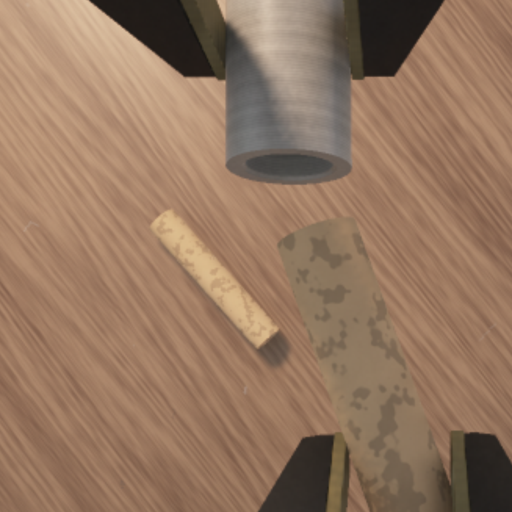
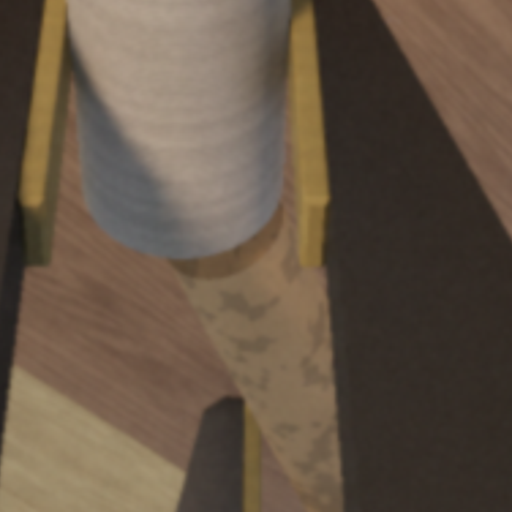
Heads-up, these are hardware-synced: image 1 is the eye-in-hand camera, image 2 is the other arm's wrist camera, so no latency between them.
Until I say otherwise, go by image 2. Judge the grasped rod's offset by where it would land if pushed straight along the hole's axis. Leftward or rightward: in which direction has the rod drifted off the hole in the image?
Rightward
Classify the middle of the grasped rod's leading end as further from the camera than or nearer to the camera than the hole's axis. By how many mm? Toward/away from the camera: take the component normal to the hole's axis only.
Further, 2 mm
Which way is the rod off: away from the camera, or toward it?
away
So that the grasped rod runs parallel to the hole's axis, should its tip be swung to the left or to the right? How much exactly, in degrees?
Right, 19°
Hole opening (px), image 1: [289, 167]
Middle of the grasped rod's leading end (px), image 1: [316, 233]
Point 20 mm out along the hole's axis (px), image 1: [289, 290]
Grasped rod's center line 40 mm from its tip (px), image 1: [398, 465]
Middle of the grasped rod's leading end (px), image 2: [222, 226]
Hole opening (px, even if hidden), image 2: [182, 177]
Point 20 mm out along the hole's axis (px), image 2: [184, 302]
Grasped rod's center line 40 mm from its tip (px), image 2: [328, 434]
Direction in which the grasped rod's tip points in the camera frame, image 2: [-0.32, -0.76, -0.56]
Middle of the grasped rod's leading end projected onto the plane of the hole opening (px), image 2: [222, 159]
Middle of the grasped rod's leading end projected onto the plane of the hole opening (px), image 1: [315, 171]
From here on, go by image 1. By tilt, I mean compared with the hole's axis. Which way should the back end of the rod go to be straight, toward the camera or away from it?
Away from the camera, by 2°.
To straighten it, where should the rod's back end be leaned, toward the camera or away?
It should be leaned away from the camera.
